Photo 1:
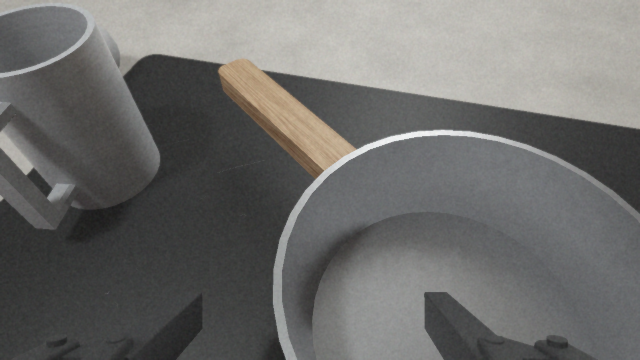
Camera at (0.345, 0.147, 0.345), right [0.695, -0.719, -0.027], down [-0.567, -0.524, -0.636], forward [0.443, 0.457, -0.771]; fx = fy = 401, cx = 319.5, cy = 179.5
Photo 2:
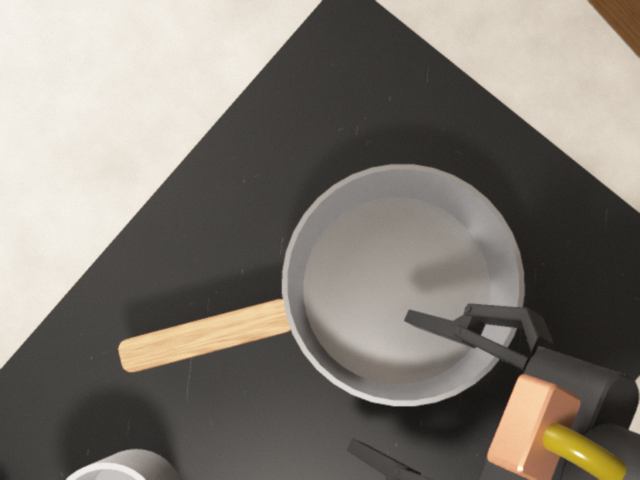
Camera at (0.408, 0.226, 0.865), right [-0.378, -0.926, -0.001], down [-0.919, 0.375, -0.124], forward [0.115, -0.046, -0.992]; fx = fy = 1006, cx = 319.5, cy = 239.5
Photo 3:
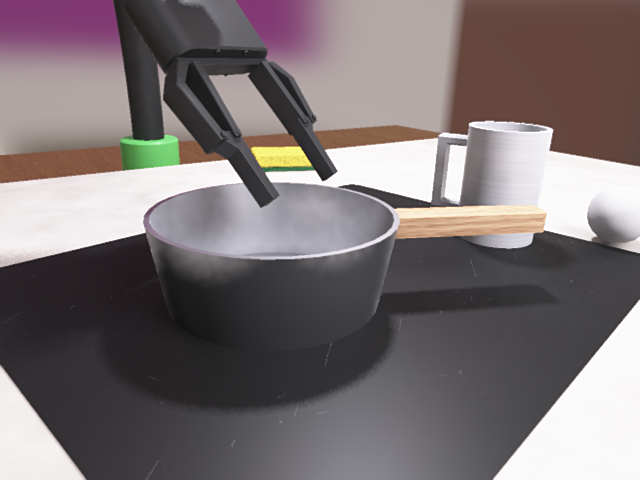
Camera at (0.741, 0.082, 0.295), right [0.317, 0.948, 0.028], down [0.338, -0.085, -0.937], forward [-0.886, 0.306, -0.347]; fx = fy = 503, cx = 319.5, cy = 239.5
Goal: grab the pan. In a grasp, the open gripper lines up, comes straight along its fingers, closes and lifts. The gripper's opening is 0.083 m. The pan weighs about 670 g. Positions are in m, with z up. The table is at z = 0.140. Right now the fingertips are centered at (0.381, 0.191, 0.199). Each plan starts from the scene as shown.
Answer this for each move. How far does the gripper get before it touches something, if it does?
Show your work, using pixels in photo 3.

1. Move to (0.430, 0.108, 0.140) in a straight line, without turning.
Path of the gripper's tip: (303, 187) to (203, 297)
Height above the table: 0.059 m to 0.000 m
After 0.039 m, a finger hits the pan at (306, 204).
Answer: About 0.039 m

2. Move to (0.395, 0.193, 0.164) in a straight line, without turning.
Path of the gripper's tip: (303, 187) to (310, 236)
Height above the table: 0.059 m to 0.024 m
Nothing is in the way.
Answer: All the way

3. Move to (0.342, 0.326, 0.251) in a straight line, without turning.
Path of the gripper's tip: (303, 187) to (437, 110)
Height above the table: 0.059 m to 0.111 m
Nothing is in the way.
Answer: All the way

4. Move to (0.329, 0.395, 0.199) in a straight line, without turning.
Path of the gripper's tip: (303, 187) to (486, 163)
Height above the table: 0.059 m to 0.059 m
After 0.060 m, a finger hits the pan at (337, 194).
Answer: About 0.060 m

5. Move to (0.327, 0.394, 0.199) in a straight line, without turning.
Path of the gripper's tip: (303, 187) to (483, 163)
Height above the table: 0.059 m to 0.059 m
After 0.060 m, a finger hits the pan at (336, 194).
Answer: About 0.060 m
